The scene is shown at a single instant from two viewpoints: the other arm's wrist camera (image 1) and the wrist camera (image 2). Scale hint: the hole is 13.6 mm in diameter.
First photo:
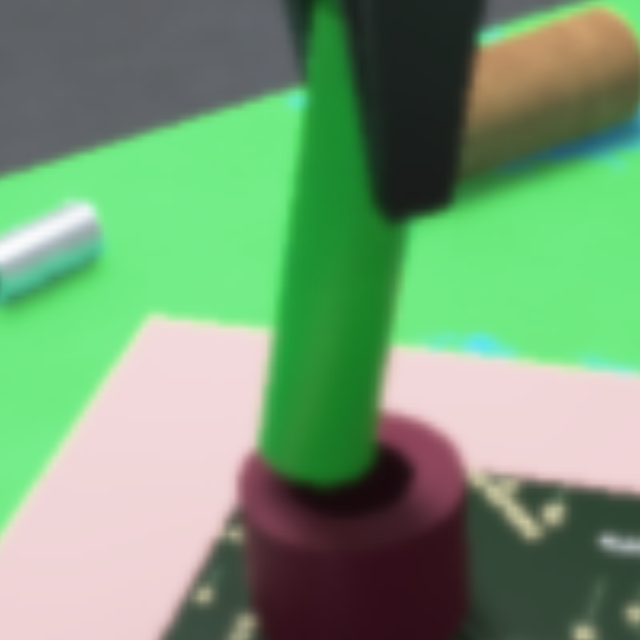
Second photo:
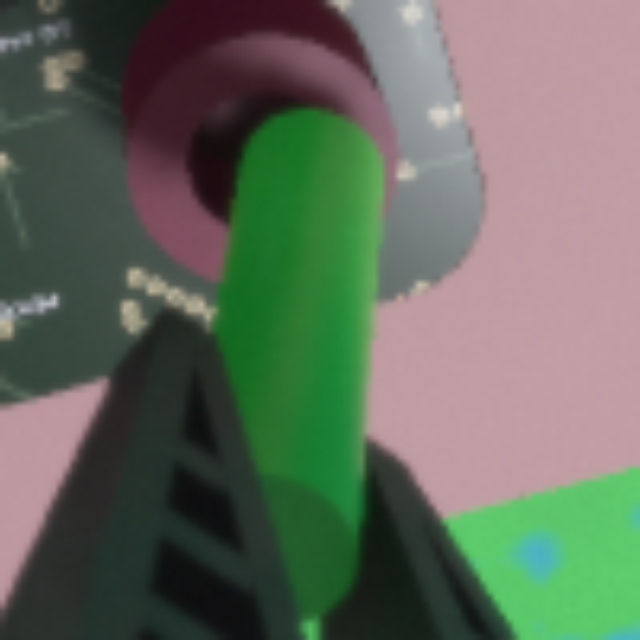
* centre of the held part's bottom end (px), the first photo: (315, 445)
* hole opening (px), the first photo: (350, 477)
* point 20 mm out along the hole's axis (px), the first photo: (337, 319)
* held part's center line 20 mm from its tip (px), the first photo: (340, 287)
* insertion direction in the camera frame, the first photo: [0.06, 0.81, 0.58]
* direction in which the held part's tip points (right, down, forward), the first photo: [-0.14, 0.80, 0.58]
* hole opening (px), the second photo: (263, 163)
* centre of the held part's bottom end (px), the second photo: (312, 172)
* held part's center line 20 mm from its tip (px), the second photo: (296, 297)
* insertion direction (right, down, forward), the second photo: [0.00, -0.25, 0.97]
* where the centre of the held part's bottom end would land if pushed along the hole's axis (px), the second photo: (308, 159)
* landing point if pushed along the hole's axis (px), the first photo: (317, 467)

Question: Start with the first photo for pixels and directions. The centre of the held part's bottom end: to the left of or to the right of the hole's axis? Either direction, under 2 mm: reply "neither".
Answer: left

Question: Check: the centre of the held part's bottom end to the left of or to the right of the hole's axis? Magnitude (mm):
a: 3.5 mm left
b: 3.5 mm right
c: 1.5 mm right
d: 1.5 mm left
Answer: a

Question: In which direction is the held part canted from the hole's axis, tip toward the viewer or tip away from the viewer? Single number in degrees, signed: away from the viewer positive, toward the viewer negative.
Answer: +1

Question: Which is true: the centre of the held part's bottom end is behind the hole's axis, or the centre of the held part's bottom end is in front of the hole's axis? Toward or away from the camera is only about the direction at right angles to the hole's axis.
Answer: behind

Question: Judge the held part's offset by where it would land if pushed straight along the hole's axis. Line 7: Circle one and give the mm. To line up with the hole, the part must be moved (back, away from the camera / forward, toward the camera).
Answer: Forward, toward the camera, 2.2 mm

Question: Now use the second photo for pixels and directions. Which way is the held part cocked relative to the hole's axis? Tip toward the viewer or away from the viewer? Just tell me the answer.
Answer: toward

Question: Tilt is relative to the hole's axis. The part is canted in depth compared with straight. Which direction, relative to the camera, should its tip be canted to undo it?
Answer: Away from the camera

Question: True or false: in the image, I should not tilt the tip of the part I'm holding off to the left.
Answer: False

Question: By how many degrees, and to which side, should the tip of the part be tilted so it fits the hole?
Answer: 11° to the left
